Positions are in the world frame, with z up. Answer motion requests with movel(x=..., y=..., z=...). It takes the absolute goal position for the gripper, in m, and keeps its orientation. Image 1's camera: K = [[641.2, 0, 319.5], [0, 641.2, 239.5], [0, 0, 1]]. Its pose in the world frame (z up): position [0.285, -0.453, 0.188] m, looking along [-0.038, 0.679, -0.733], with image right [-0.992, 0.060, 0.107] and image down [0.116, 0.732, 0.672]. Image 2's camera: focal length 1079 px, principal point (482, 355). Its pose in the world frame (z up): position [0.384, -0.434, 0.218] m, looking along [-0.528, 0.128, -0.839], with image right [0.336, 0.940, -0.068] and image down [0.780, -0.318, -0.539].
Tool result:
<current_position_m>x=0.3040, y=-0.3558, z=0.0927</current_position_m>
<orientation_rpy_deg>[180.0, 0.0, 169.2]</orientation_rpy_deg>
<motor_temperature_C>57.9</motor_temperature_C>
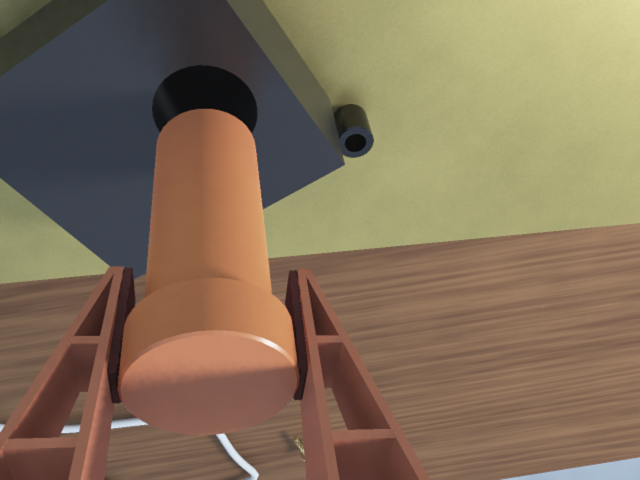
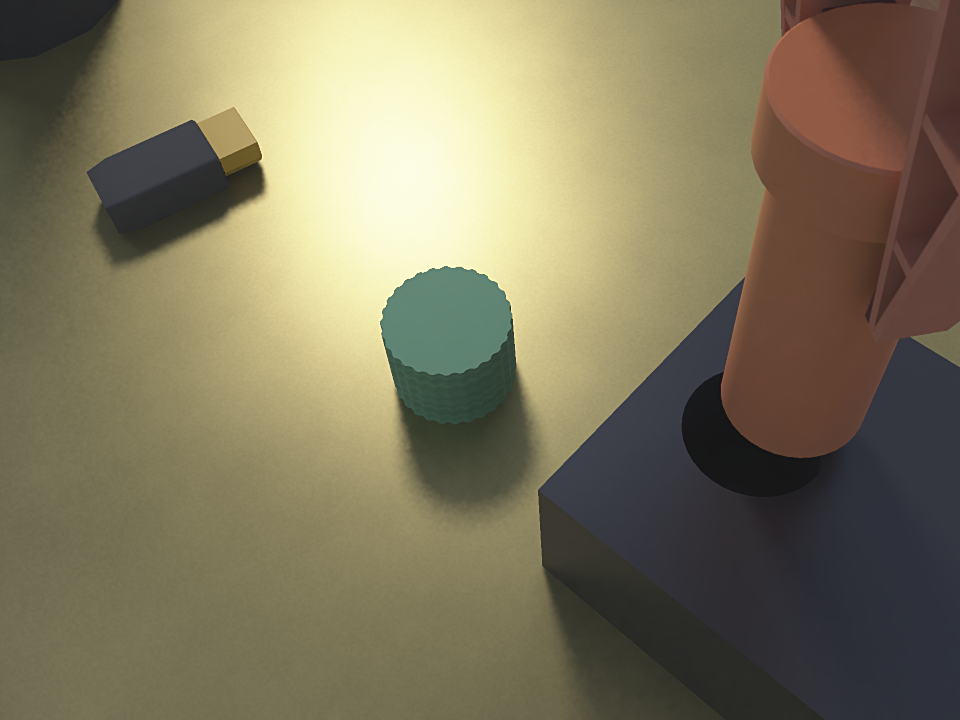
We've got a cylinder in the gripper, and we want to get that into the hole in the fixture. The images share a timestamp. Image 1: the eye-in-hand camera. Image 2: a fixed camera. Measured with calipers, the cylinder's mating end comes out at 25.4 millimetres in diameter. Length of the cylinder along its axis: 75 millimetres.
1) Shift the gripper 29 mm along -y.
movel(x=0.3040, y=-0.3848, z=0.0927)

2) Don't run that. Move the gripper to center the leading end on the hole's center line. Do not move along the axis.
movel(x=0.3035, y=-0.3612, z=0.0927)
